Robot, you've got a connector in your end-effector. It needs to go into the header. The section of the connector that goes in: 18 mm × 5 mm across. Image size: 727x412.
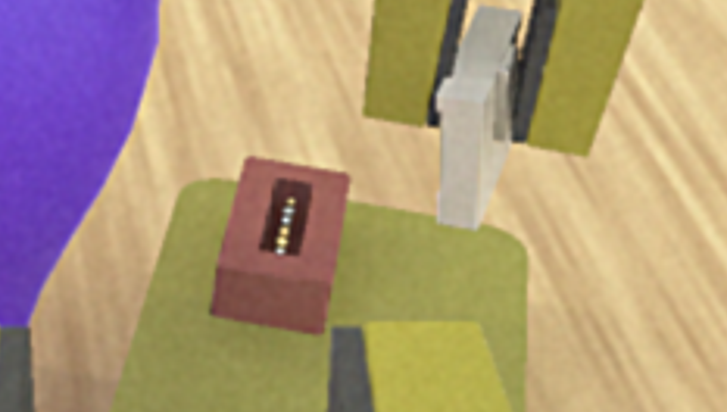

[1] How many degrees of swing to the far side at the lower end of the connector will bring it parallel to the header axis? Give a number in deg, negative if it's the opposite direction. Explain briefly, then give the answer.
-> Lower end at (475, 183)
10 mm back along its center line: (478, 119)
If it were straight, that would be at (491, 114)
The difference has a component of 5.8 px to the near side
At about 3.9 px/mm, that's 5.8 / 3.9 = 1.5 mm
Its tail end leans asin(1.5 / 10) = 9° that way, so its lower end points to the far side
So: -9

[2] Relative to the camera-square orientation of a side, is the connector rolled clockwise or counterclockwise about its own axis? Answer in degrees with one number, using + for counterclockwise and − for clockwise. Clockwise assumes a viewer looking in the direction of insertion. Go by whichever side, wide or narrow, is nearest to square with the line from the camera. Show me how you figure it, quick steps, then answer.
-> Across its lower end, its midline runs from (456, 180) to (495, 187)
Square to the camera, that would run from (455, 183) to (496, 184)
So it's rolled about 13° clockwise
So: -13

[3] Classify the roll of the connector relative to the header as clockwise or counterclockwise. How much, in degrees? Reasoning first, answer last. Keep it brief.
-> Across its lower end, its midline runs from (456, 180) to (495, 187)
Matched to the header, that would run from (455, 183) to (496, 184)
So it's rolled about 11° clockwise
So: 11° clockwise

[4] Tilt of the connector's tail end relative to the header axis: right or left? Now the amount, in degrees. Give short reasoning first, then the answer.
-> Lower end at (475, 183)
10 mm back along its center line: (478, 119)
If it were straight, that would be at (491, 114)
The difference has a component of 12.5 px left
At about 8.27 px/mm, that's 12.5 / 8.27 = 1.5 mm
Its tail end leans asin(1.5 / 10) = 9° that way, so its lower end points right
So: 9° left

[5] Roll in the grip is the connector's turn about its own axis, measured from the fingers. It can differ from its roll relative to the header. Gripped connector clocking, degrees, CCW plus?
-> -10°

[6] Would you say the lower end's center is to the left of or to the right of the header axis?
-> right
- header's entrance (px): (287, 215)
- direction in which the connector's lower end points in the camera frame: [0.07, 0.73, 0.67]
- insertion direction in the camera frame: [-0.10, 0.81, 0.58]
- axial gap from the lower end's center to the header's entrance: 9.3 mm
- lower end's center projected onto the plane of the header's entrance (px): (461, 245)
